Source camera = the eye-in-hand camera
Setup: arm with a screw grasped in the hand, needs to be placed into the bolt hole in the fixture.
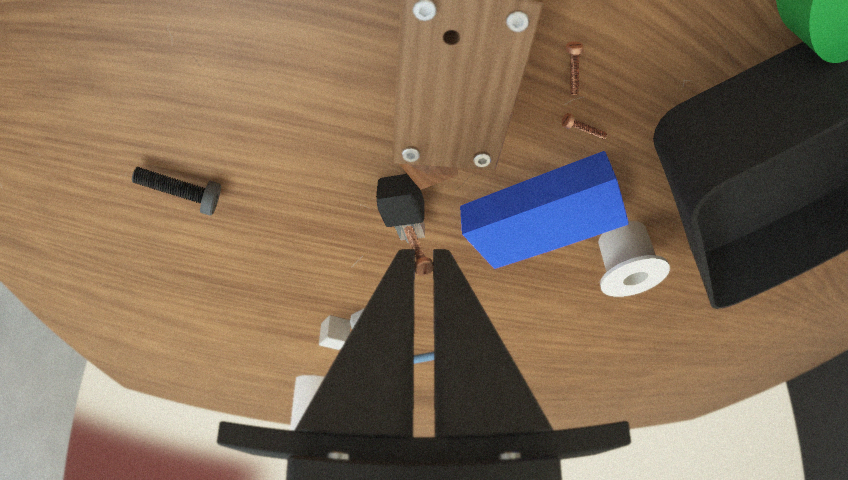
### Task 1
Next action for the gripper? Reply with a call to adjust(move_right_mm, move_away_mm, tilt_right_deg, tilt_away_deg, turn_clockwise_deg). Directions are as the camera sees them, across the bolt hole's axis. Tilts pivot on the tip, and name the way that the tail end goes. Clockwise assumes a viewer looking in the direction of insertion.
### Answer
adjust(12.1, -59.2, -16, 15, 0)
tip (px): x=408, y=229
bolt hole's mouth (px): x=451, y=37
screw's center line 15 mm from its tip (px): x=421, y=259
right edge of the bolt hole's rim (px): x=460, y=37
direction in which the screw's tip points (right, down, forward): [-0.27, -0.61, 0.75]
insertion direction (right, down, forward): [0.00, -0.82, 0.58]
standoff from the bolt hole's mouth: 13 mm
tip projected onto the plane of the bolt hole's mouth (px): x=409, y=199
